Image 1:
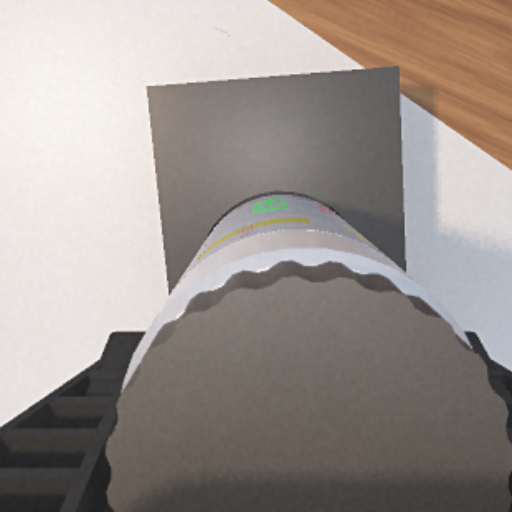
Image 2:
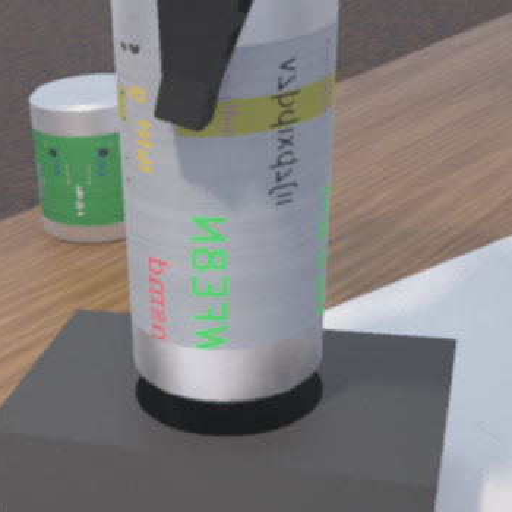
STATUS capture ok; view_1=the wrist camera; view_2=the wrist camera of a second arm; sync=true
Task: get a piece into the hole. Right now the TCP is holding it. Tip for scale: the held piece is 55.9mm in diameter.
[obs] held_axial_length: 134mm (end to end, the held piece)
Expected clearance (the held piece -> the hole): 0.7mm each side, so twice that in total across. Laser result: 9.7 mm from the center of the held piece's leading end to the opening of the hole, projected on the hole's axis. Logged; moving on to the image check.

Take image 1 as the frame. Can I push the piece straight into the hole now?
Yes. It's lined up and straight, so slide it straight in.
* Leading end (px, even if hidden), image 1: (281, 279)
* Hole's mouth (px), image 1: (281, 274)
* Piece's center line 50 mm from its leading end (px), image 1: (287, 316)
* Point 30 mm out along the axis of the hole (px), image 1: (283, 292)
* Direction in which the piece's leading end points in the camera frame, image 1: [0.00, -0.19, 0.98]
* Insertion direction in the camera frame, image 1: [0.00, -0.20, 0.98]
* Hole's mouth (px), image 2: (227, 386)
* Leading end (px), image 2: (226, 358)
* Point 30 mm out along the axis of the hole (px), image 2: (226, 298)
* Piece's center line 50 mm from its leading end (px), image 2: (225, 201)
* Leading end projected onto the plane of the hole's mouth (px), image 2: (226, 386)
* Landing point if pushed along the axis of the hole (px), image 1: (281, 273)
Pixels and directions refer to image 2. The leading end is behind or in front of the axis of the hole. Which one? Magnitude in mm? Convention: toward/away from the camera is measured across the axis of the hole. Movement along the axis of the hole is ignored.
0.0 mm
